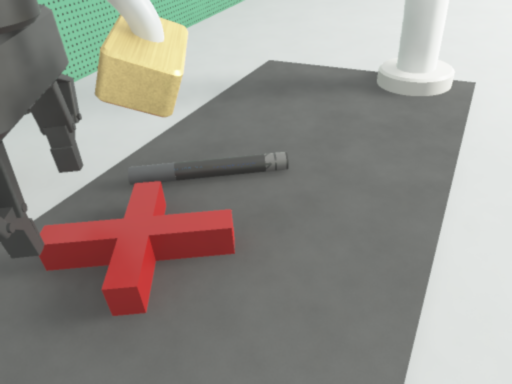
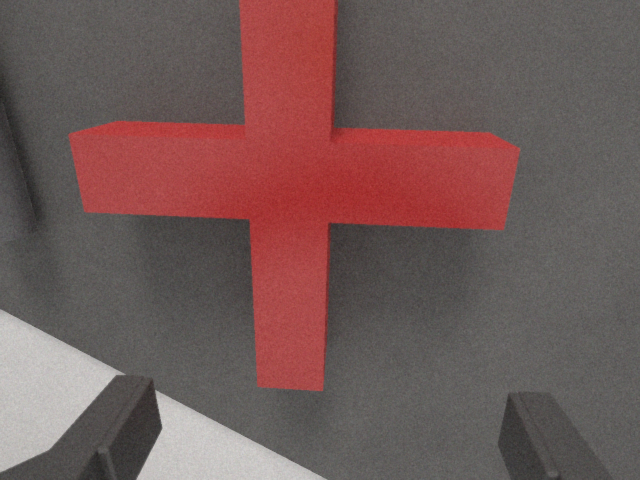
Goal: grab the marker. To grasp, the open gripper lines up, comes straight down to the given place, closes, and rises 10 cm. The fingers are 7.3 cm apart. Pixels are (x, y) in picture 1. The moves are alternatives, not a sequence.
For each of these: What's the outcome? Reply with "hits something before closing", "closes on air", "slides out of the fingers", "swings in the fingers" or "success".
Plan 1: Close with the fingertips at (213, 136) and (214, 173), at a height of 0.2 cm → hits something before closing
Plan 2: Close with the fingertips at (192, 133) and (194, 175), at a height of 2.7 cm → closes on air
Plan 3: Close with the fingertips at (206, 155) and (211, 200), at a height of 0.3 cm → success
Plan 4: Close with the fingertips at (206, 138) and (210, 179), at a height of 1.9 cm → closes on air
